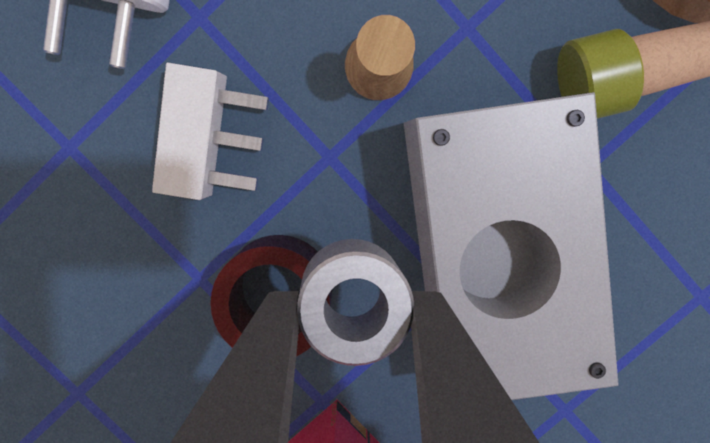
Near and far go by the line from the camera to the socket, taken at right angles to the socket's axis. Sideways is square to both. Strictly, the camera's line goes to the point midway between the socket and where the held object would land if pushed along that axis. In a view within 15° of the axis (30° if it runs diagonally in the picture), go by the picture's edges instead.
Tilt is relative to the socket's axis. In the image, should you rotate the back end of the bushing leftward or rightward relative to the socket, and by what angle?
Leftward, 3°
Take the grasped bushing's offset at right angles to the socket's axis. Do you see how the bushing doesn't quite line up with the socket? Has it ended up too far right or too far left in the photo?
It's ended up too far left.
